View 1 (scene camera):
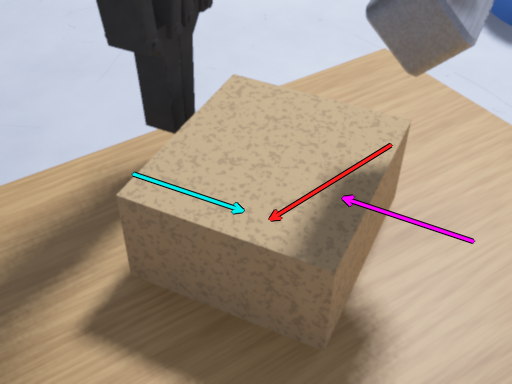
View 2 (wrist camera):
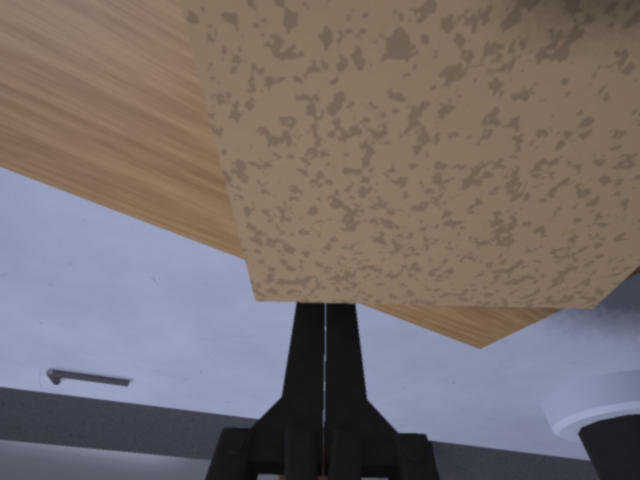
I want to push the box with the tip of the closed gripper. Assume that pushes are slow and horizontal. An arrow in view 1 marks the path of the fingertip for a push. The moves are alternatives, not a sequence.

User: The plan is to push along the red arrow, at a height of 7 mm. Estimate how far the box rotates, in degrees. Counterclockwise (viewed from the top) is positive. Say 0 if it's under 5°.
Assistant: 0

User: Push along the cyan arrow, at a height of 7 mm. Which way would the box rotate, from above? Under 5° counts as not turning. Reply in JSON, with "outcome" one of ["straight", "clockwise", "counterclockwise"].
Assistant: {"outcome": "straight"}
